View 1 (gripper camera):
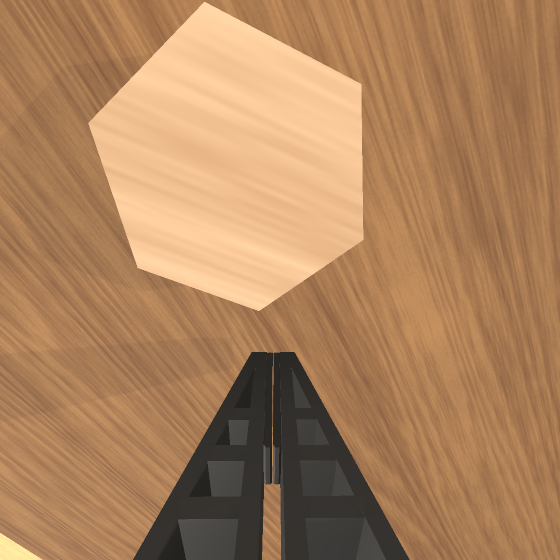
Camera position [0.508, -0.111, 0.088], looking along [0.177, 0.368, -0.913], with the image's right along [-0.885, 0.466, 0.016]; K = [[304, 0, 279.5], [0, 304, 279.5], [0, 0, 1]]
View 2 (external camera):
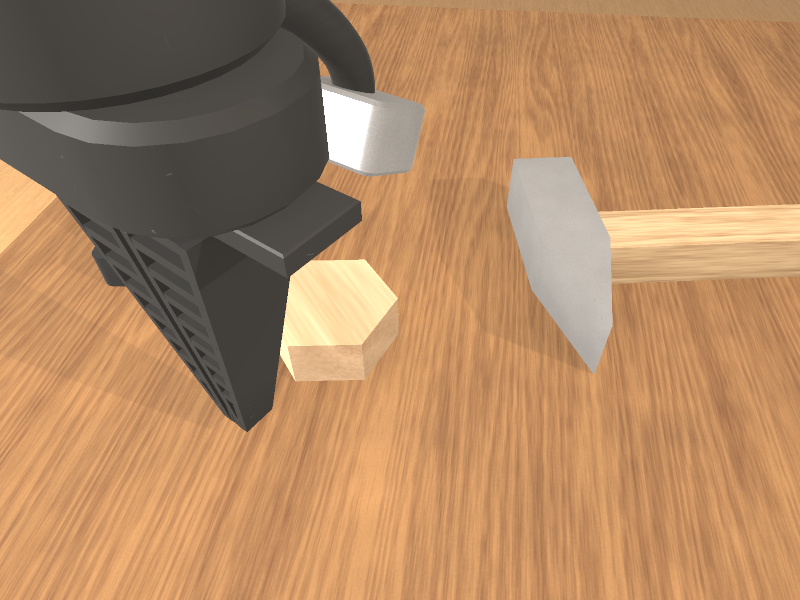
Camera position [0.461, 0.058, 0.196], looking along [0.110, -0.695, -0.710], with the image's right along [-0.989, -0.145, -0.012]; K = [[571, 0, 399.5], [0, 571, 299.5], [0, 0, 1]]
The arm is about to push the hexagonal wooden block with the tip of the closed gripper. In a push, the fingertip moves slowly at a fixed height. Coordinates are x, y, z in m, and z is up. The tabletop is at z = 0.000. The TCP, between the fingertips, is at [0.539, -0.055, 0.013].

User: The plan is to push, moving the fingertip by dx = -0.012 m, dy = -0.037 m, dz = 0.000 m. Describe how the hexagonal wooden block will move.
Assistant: It slides along with almost no turn.

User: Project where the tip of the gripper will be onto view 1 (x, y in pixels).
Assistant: [246, 251]

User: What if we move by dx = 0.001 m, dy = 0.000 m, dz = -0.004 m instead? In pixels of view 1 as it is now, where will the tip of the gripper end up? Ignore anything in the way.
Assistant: [269, 361]

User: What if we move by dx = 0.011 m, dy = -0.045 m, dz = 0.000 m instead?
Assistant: [155, 265]
